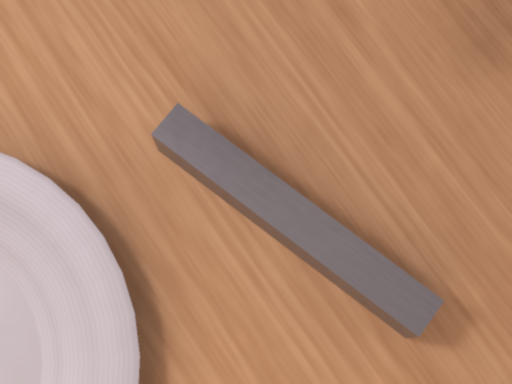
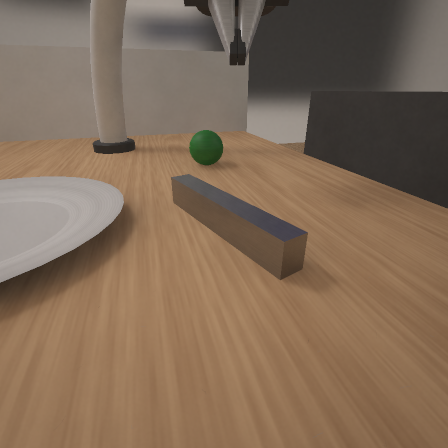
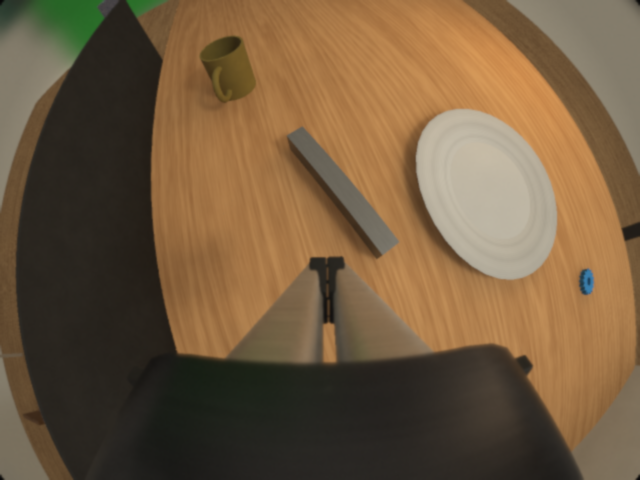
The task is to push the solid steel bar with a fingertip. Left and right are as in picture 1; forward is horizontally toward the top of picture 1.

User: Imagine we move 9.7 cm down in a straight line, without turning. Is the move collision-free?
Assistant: Yes
